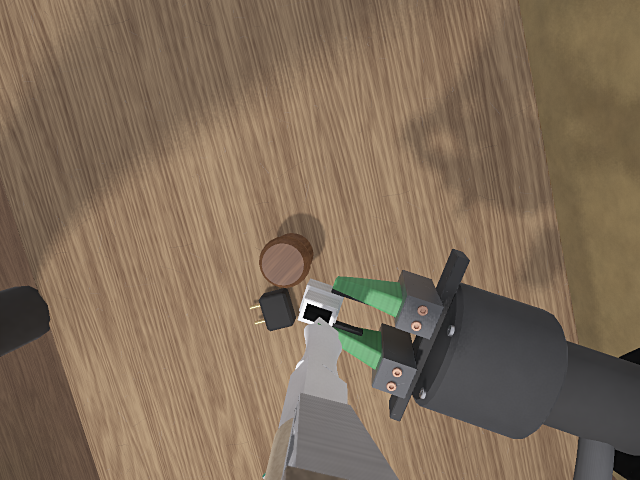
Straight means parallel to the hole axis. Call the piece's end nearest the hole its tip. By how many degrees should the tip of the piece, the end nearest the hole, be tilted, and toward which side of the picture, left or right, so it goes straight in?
5° to the right
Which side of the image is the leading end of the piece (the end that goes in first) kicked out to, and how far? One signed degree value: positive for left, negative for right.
5°
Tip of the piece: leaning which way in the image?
Left
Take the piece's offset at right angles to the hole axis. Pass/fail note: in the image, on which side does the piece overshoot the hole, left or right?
Right
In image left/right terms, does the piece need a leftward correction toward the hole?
Yes
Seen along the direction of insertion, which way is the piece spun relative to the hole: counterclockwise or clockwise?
It's spun clockwise.
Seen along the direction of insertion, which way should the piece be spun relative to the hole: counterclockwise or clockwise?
It should be spun counterclockwise.
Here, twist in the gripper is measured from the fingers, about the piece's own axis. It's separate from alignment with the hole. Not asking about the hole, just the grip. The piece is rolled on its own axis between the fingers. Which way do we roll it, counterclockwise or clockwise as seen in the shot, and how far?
Counterclockwise, 23°
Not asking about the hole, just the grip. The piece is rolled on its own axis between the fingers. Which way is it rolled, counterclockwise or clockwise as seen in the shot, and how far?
Clockwise, 23°
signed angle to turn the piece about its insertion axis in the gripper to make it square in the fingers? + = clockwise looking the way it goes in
-23°
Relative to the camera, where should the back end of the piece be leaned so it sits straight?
Away from the camera
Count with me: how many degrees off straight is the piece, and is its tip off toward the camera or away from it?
2 degrees, away from the camera.
